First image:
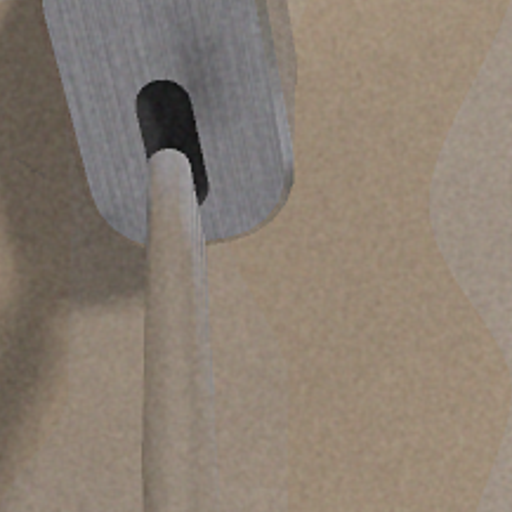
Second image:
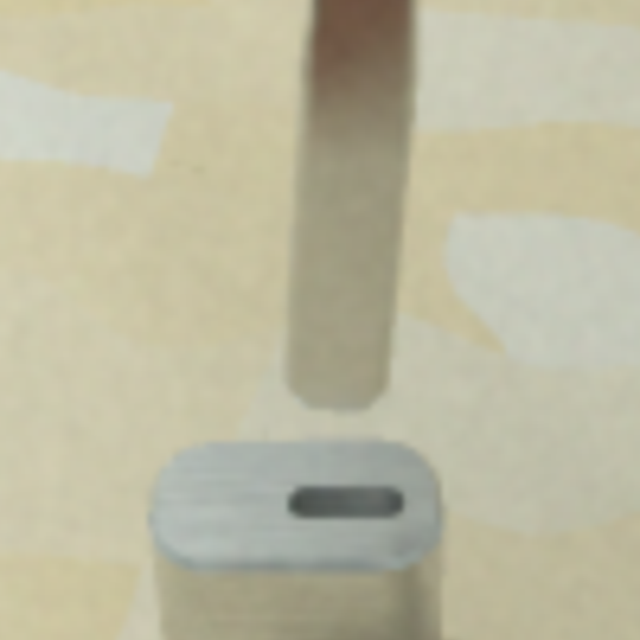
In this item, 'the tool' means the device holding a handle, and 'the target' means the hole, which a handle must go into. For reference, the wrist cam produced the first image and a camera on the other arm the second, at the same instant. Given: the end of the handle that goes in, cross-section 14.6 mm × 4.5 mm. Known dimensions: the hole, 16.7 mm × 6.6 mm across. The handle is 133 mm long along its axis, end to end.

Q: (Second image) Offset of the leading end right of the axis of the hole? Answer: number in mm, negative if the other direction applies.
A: -1.3

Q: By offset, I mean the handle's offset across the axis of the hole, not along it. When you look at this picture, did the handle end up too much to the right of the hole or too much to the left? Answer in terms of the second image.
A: left

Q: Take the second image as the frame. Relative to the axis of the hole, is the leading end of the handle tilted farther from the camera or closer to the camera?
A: Closer

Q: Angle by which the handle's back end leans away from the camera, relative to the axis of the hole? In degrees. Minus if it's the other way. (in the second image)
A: 4

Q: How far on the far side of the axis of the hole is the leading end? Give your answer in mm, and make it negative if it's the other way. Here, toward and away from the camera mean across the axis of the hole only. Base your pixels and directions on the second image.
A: 2.1

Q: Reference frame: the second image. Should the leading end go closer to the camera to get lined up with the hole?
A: Yes
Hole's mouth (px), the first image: (172, 147)
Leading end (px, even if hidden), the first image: (177, 193)
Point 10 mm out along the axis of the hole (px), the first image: (165, 181)
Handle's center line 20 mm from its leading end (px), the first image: (179, 292)
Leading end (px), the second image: (333, 404)
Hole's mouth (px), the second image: (345, 502)
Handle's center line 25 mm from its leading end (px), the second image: (344, 256)
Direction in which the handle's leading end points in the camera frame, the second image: [0.00, 0.82, 0.58]
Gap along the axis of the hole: 17.0 mm
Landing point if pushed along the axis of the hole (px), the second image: (335, 491)
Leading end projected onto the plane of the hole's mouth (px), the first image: (187, 133)
